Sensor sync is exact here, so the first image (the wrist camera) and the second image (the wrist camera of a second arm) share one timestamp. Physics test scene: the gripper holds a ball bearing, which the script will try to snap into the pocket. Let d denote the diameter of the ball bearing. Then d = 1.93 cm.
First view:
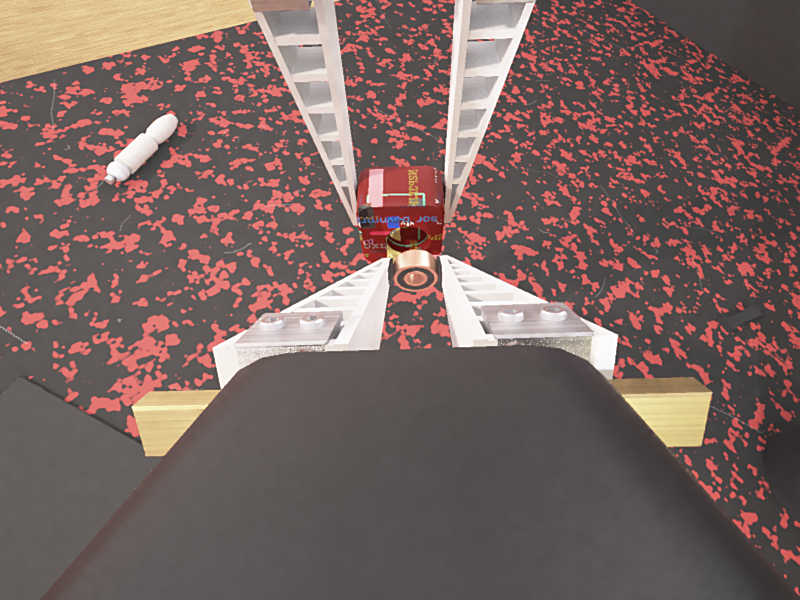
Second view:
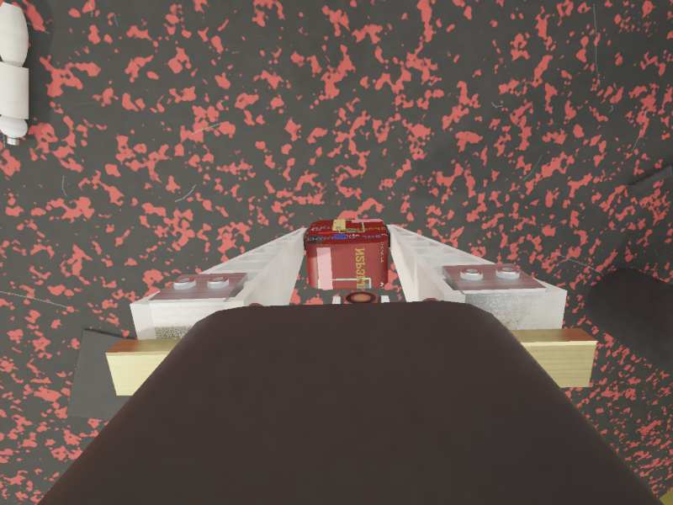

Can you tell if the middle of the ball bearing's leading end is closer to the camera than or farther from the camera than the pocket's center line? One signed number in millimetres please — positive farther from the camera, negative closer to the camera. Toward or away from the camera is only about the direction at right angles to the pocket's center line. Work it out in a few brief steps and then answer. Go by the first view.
The first view: leading end at (415, 264), pocket at (407, 241)
The second view: leading end at (360, 297), pocket at (353, 269)
Let g be the gap along the axis, d the offset away from the first view's camera, and s the offset to the right in the first view
s ≈ 3.2 mm
In the first view it looks 10.0 mm out along the axis: 0.78 g + 0.63 d - 0.01 s = 10.0
In the second view it looks 15.6 mm out along the axis: 0.92 g - 0.39 d = 15.6
Solving: g = 15.5 mm, d = -3.3 mm
Final answer: -3.3
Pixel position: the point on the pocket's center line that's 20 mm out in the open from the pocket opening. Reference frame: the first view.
(408, 276)
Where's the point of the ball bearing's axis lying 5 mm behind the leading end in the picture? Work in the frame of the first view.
(415, 273)
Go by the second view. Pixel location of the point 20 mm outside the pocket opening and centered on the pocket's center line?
(355, 302)
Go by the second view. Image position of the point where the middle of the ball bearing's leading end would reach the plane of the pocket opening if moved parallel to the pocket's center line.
(360, 271)
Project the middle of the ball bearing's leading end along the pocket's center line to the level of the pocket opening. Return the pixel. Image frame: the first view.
(414, 237)
